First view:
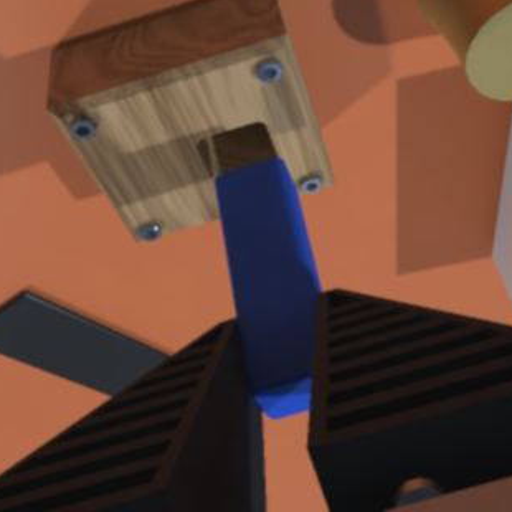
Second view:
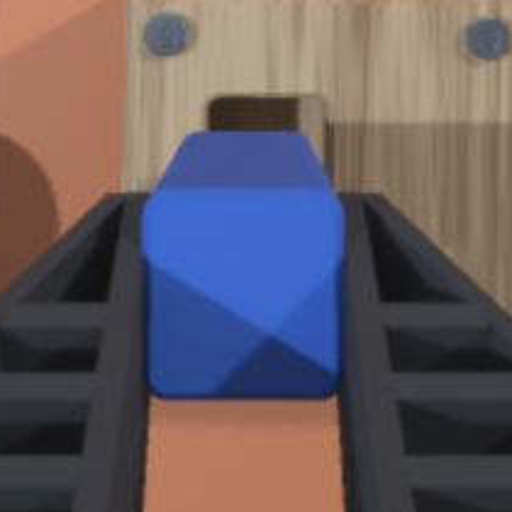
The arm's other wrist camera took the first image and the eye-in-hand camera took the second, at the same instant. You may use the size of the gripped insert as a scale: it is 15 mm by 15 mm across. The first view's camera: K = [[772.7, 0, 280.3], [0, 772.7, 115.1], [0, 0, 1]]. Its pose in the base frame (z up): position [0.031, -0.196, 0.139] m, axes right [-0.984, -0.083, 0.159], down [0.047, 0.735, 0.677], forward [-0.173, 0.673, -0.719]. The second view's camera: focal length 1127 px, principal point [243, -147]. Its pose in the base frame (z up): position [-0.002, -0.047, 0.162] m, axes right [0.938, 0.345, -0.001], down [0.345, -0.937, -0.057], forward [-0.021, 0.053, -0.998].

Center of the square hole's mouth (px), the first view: [240, 154]
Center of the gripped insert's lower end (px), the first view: [256, 184]
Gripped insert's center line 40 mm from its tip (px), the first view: [293, 364]
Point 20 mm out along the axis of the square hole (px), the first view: [252, 225]
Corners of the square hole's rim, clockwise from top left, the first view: [196, 142], [264, 121], [282, 166], [218, 185]
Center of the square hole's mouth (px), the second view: [267, 160]
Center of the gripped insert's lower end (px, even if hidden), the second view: [245, 198]
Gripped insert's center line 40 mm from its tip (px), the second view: [243, 278]
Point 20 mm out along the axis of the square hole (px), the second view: [270, 201]
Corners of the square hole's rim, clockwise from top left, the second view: [205, 97], [329, 98], [328, 224], [204, 222]
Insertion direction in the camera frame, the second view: [0.00, 0.06, 1.00]
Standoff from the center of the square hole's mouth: 11.4 mm
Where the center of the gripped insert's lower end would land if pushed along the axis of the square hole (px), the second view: [245, 175]
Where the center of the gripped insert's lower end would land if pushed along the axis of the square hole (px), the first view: [249, 145]
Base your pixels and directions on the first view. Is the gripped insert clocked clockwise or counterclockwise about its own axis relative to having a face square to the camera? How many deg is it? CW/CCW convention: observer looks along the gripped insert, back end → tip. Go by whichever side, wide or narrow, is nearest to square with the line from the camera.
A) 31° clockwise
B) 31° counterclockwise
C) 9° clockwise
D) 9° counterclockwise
D
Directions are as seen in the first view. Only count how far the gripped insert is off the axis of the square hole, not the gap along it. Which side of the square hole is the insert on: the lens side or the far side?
the lens side
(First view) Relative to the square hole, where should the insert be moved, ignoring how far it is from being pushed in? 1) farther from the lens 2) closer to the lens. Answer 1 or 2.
1
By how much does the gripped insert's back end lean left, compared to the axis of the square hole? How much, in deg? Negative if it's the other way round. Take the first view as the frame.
-1
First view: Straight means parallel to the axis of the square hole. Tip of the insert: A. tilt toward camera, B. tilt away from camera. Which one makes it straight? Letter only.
B
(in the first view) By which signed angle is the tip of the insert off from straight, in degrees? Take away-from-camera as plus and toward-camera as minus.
-5°
